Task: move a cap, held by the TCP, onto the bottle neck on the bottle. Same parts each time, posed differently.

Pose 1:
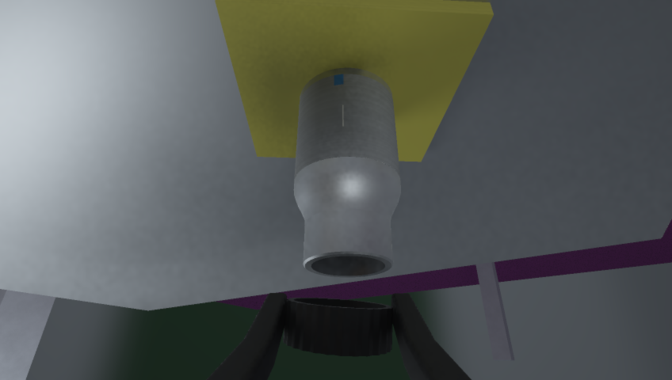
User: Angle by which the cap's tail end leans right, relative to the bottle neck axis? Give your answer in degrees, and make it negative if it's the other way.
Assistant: -4

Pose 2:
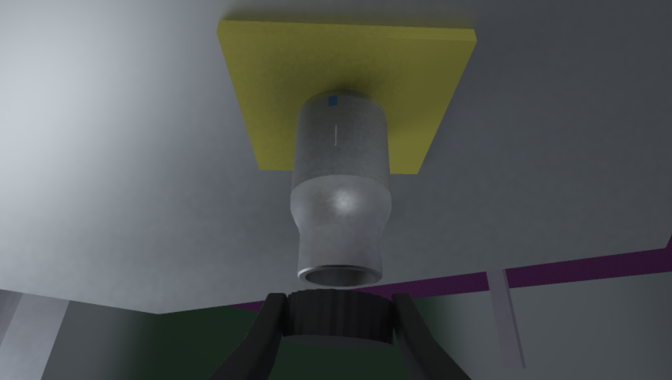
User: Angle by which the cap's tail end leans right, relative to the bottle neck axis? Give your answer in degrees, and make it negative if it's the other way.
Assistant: -3
